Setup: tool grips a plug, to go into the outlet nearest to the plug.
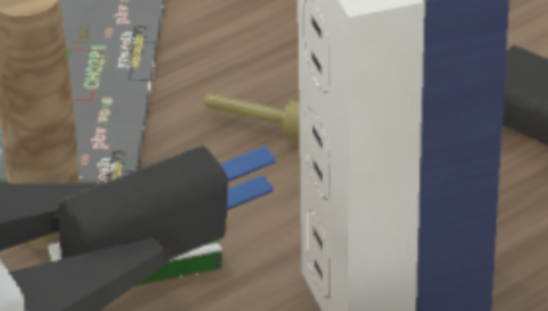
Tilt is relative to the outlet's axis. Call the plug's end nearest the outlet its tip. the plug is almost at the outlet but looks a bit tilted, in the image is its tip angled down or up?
its tip is angled up.
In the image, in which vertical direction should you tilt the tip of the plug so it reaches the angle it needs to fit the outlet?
Down
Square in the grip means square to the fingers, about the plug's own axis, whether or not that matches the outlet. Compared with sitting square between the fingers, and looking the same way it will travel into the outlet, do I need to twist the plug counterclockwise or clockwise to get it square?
counterclockwise
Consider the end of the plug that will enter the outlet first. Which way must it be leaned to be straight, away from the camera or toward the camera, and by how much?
Toward the camera, 9°
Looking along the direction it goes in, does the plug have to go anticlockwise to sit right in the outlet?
Yes
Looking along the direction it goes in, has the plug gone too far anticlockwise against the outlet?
No
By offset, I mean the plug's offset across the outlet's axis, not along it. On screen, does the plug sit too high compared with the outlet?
No
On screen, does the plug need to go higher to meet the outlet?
Yes
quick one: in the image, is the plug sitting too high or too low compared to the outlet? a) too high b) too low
b
